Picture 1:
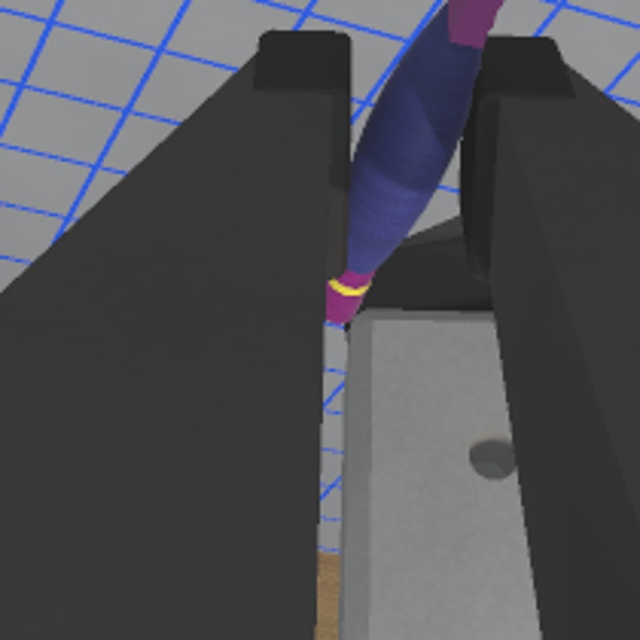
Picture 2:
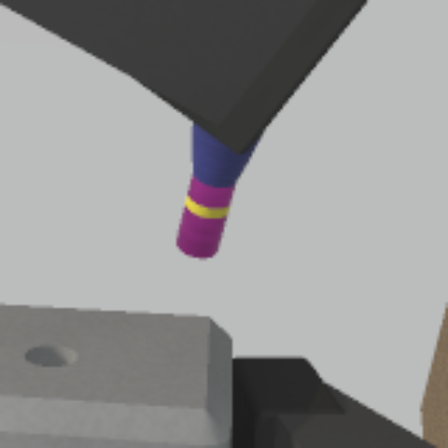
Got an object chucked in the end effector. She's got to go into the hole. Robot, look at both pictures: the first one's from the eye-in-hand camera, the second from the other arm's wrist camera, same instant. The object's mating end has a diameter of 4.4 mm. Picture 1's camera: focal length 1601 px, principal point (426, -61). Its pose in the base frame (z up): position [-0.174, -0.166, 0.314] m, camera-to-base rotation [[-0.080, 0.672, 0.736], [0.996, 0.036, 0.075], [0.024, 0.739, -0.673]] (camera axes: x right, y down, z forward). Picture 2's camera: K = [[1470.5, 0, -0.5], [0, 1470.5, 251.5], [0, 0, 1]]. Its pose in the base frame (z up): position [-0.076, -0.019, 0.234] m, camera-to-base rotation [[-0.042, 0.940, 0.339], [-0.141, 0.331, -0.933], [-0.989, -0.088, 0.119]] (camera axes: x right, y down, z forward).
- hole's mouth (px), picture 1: (493, 455)
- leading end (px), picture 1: (335, 306)
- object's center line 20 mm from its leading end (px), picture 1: (390, 181)
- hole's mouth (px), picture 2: (50, 356)
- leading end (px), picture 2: (196, 246)
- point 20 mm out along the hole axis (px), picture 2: (54, 151)
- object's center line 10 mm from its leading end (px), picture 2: (218, 163)
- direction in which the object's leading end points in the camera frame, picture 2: [-0.14, 0.82, 0.55]
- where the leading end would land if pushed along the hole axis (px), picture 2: (194, 300)
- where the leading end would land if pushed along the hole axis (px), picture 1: (333, 332)
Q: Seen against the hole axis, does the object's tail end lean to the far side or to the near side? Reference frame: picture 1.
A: far side
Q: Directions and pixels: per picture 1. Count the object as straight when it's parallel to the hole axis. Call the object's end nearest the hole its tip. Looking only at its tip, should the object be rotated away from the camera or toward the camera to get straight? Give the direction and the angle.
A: Away from the camera, 12°
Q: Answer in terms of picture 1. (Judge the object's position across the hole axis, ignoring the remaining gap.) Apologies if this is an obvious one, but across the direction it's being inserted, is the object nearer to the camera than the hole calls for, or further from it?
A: further
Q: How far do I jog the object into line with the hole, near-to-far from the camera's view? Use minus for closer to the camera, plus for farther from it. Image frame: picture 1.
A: -10.0 mm
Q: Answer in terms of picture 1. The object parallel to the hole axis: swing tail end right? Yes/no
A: no
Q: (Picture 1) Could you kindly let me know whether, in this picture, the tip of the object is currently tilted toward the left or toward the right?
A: The tip is tilted toward the left.
